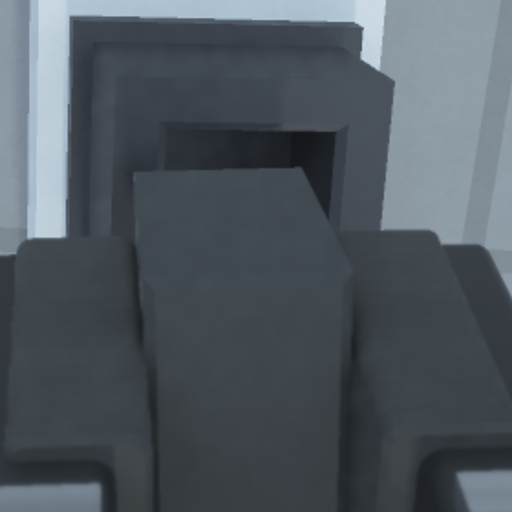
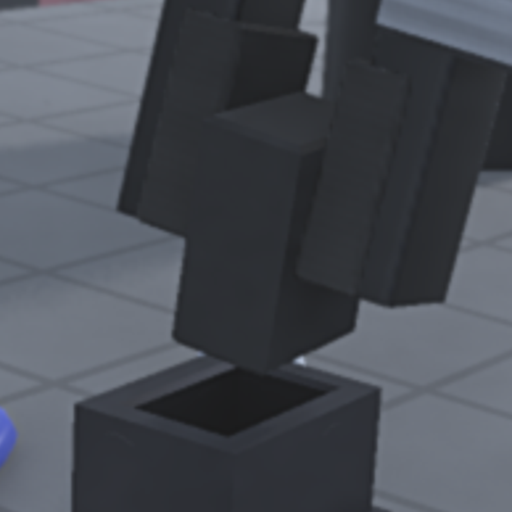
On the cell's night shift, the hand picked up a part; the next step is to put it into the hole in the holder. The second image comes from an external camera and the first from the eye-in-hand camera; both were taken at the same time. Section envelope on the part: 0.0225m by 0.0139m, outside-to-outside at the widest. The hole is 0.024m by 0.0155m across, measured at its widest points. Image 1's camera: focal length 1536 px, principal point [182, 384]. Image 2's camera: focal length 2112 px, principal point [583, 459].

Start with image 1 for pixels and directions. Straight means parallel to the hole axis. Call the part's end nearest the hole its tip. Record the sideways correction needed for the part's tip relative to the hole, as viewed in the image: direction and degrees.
Left, 6°
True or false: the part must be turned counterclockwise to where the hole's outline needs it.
False
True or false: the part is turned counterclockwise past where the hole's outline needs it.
True
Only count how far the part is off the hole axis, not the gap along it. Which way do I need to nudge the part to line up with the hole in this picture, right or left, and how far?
Right, 4.2 mm
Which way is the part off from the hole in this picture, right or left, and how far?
Left, 4.2 mm
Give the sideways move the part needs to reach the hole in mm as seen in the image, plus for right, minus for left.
+4.2 mm
